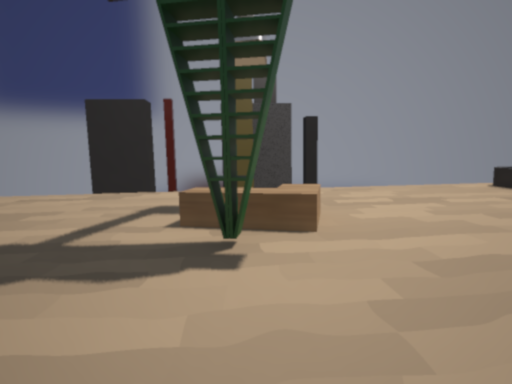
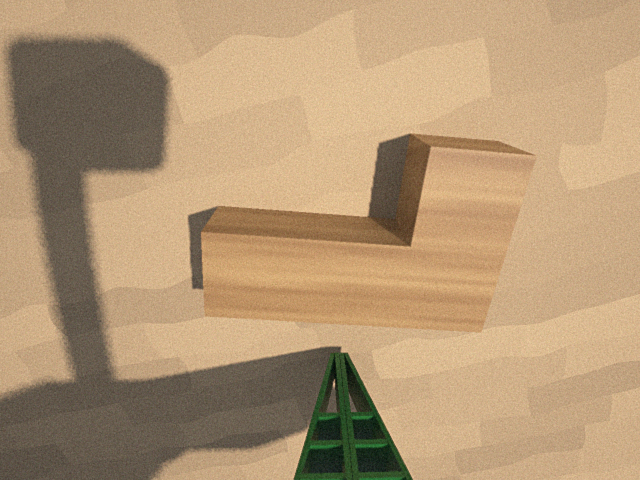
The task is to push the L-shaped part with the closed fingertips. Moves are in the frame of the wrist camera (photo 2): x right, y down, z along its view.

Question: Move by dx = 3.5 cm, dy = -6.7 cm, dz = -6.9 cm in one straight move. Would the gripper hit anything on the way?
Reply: Yes
